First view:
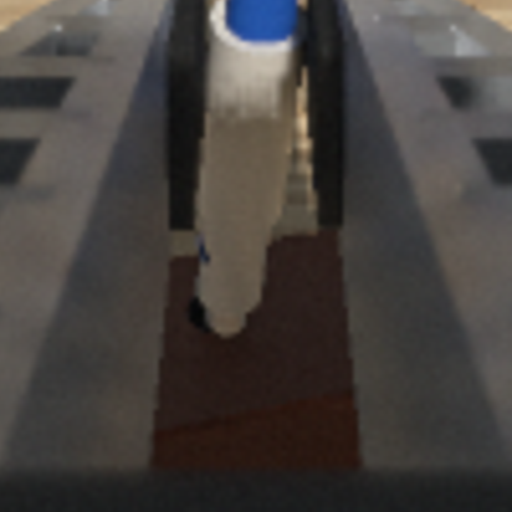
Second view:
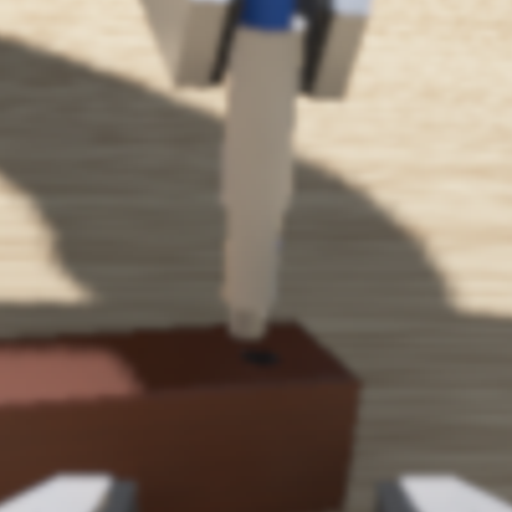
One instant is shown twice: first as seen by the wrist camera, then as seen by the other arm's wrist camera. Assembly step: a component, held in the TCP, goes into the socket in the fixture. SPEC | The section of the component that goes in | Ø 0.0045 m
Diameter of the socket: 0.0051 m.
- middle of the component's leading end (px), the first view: (225, 318)
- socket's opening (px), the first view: (210, 310)
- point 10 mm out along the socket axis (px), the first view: (211, 258)
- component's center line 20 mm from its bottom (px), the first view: (240, 191)
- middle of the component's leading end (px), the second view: (247, 330)
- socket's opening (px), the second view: (260, 357)
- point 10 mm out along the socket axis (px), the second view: (268, 287)
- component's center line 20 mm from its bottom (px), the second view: (256, 191)
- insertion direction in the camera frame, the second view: [-0.10, 0.92, 0.39]
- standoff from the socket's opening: 2.8 mm
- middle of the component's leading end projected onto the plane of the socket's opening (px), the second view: (245, 349)
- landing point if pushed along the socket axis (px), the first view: (225, 332)
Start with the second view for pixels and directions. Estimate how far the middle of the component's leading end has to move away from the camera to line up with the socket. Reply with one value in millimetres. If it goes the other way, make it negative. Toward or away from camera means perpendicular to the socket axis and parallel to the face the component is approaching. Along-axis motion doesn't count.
-2.2
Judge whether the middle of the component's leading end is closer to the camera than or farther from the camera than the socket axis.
farther
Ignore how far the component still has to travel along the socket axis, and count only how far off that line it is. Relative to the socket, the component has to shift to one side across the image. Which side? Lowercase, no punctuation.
right
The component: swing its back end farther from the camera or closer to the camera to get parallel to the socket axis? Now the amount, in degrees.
6° farther
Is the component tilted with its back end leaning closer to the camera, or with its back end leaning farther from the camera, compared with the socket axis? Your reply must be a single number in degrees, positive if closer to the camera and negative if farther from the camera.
6
